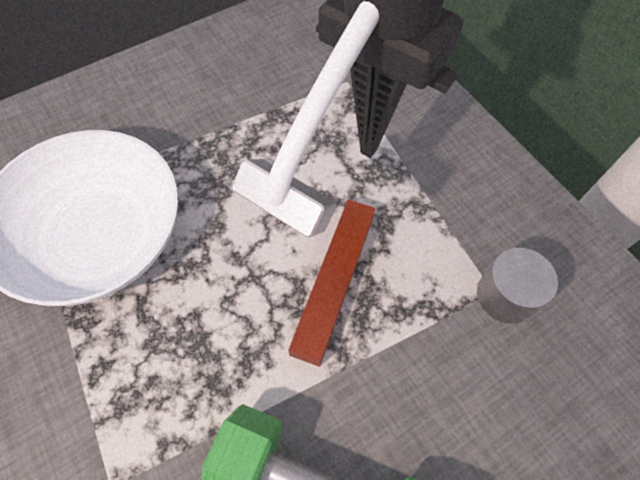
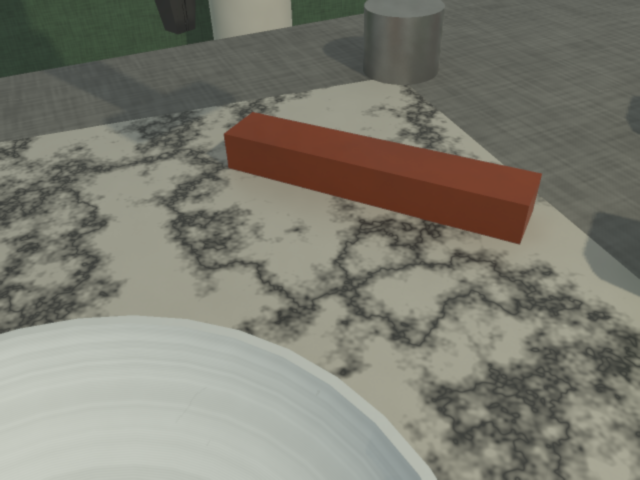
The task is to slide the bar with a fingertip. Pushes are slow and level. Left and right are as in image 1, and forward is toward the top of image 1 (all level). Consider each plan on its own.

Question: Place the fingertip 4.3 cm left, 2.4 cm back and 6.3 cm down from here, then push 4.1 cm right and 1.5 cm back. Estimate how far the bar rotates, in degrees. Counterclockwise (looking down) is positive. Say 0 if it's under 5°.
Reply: -15

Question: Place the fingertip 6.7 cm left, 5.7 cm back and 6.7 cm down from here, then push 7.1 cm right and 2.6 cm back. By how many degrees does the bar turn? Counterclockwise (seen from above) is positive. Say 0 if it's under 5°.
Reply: -33

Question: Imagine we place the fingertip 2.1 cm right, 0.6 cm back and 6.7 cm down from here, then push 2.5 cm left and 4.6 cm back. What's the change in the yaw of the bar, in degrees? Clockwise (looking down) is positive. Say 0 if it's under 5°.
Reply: 0

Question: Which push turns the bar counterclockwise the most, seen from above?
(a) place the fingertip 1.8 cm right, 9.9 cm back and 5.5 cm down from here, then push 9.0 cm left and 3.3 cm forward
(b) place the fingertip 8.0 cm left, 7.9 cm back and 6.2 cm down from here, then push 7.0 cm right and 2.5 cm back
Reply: (a)

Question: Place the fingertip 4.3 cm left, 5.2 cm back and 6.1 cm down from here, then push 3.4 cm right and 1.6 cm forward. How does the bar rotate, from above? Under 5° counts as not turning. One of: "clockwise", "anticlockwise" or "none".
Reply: clockwise

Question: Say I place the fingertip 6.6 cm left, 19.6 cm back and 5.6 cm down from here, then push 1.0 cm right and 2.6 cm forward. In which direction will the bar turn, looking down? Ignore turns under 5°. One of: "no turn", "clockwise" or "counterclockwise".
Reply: no turn

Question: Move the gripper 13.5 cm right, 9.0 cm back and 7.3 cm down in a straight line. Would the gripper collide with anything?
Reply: Yes.
